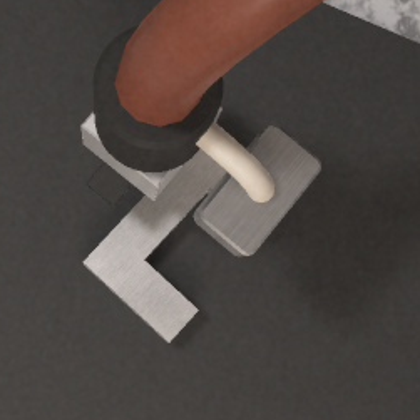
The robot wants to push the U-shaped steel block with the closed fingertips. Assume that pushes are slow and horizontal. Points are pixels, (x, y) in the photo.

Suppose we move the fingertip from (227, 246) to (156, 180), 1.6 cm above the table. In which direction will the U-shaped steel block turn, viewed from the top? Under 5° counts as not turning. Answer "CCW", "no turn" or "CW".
CCW
